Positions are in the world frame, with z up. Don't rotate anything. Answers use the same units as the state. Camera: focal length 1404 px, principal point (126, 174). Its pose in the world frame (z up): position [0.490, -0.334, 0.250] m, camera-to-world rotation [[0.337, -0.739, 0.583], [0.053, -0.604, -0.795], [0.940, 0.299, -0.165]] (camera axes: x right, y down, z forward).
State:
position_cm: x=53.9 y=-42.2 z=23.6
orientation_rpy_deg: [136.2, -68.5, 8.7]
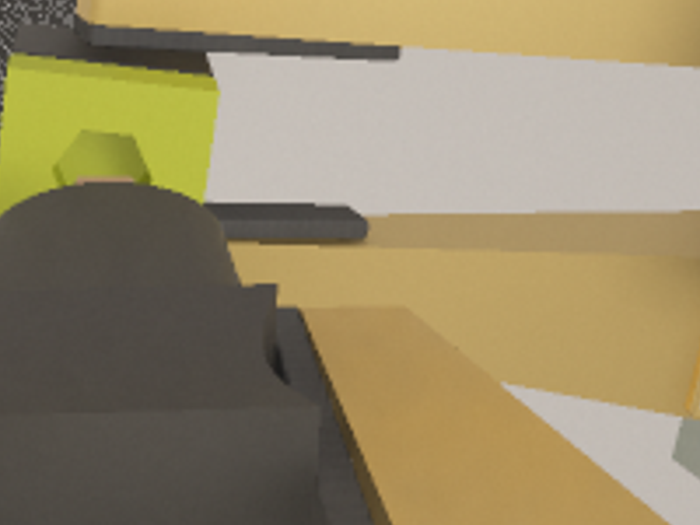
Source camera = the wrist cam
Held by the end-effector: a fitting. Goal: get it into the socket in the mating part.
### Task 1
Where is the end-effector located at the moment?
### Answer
x=53.9 y=-42.2 z=23.6
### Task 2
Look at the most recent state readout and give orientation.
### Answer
[136.2, -68.5, 8.7]
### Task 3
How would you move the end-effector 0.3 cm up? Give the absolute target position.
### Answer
x=53.9 y=-42.2 z=23.9
